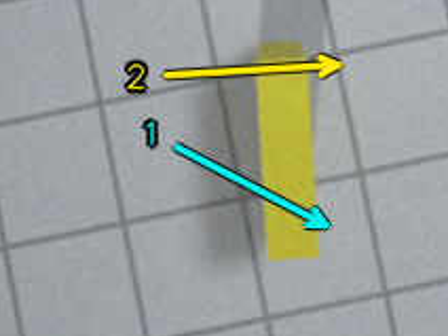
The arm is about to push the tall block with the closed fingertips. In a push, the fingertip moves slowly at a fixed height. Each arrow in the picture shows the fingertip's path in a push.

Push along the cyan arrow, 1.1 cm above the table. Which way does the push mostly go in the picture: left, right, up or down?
right

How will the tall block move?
It slides, and turns counterclockwise by about 35° (seen from above).
